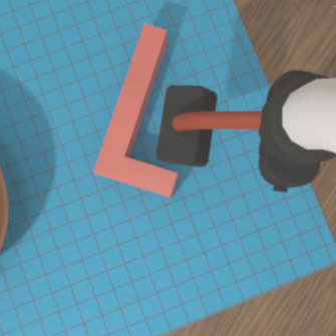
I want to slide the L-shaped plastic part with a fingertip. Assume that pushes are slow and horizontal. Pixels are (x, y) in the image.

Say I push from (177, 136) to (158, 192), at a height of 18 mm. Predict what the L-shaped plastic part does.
It slides, and turns clockwise by about 15° (seen from above).
